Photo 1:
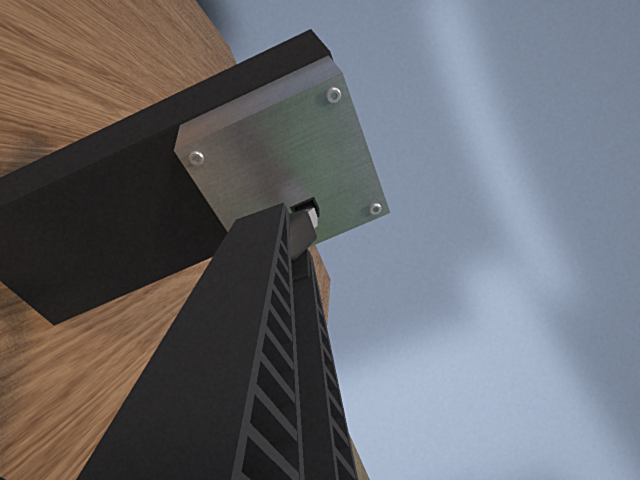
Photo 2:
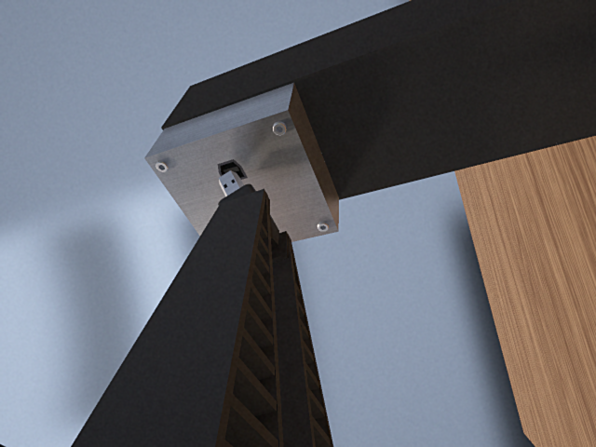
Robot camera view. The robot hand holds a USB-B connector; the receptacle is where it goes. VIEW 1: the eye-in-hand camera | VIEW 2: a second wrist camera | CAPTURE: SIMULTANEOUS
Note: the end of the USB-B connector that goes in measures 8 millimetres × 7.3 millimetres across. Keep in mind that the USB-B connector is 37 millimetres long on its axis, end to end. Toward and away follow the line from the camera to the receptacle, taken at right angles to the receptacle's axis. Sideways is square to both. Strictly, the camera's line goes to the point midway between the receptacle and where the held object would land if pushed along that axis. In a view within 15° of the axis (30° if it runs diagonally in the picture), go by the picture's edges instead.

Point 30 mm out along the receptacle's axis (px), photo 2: x=213, y=218
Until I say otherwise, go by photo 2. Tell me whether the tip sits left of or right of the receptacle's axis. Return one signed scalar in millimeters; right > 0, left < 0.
0.0
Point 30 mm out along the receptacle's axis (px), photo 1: x=319, y=255
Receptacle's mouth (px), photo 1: x=306, y=211
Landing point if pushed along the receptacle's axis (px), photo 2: x=231, y=171
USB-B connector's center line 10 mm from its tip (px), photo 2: x=237, y=196
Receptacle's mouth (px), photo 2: x=231, y=171
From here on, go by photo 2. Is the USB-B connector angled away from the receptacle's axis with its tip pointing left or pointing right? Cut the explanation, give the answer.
Left
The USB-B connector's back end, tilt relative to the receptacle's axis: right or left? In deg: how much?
33° right
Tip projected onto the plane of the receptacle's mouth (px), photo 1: x=306, y=211
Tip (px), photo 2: x=228, y=178
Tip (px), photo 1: x=308, y=218
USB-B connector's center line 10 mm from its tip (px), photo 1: x=298, y=226
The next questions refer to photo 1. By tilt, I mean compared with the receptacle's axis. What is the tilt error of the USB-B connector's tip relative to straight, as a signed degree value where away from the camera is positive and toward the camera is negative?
+21°
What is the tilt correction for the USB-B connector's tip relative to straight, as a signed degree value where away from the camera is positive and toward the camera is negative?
-21°
